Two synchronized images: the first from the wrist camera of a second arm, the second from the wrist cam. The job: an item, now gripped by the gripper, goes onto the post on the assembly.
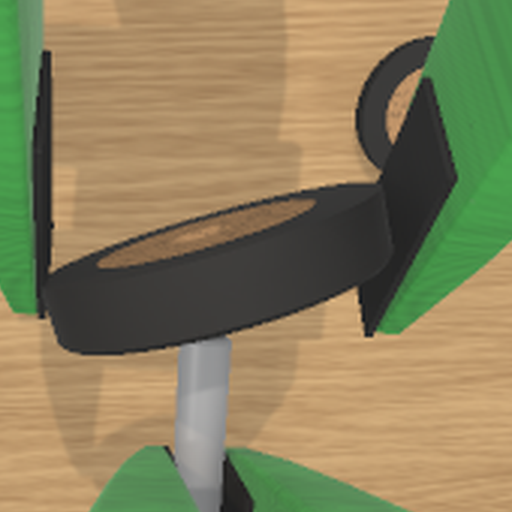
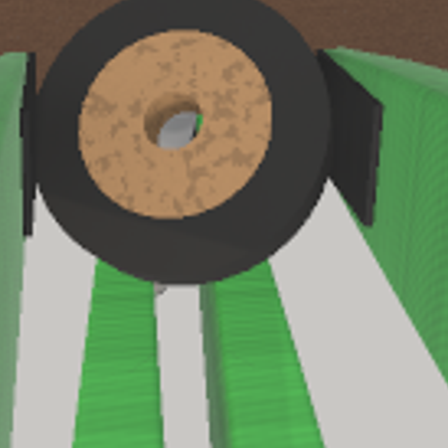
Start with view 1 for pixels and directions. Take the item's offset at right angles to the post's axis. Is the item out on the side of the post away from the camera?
No
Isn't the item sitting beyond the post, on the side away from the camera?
No
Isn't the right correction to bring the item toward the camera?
No
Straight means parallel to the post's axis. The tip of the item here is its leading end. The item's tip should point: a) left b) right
a
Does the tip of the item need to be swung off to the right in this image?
No.
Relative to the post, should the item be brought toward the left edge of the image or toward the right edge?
It should be brought toward the left edge.
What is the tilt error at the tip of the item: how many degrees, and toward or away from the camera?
3° away from the camera
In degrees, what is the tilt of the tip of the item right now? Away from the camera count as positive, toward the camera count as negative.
+3°
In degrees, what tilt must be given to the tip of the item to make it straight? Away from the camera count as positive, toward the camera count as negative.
-3°
